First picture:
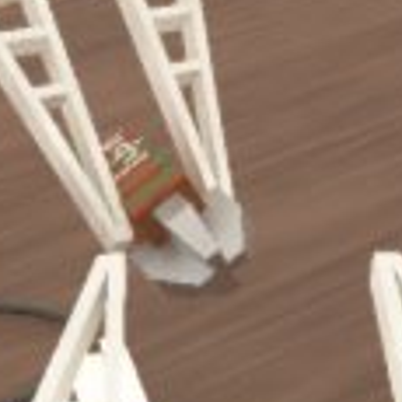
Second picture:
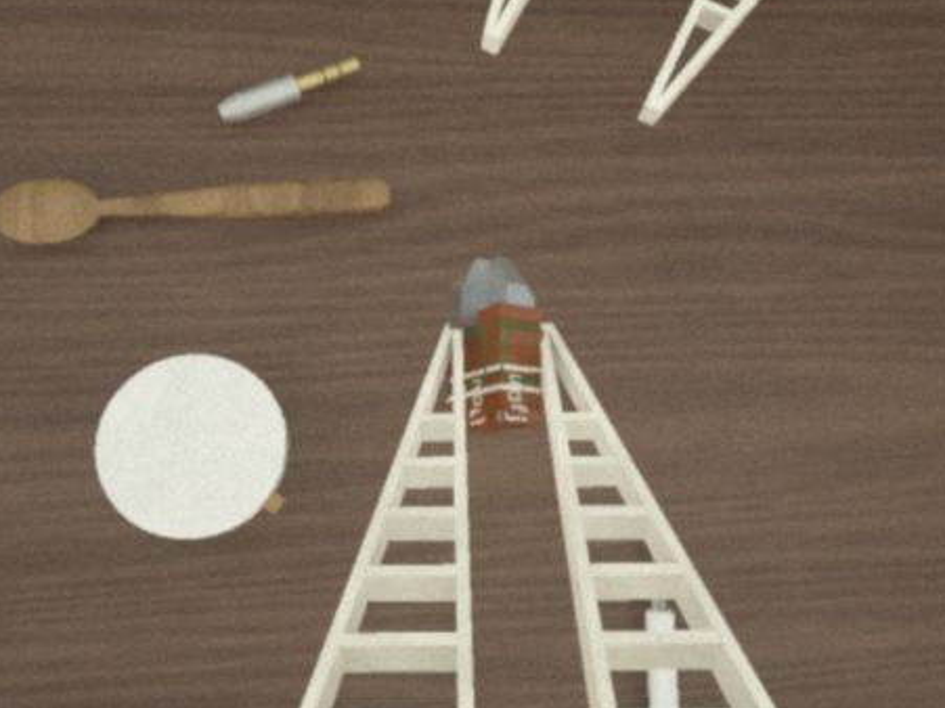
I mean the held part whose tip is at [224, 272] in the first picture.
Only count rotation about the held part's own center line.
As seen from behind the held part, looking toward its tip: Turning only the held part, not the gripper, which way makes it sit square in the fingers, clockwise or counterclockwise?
counterclockwise
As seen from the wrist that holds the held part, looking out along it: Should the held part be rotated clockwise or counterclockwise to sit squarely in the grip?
counterclockwise
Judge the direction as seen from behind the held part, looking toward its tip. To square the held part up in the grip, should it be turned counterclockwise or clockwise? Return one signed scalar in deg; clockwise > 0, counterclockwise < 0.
-31
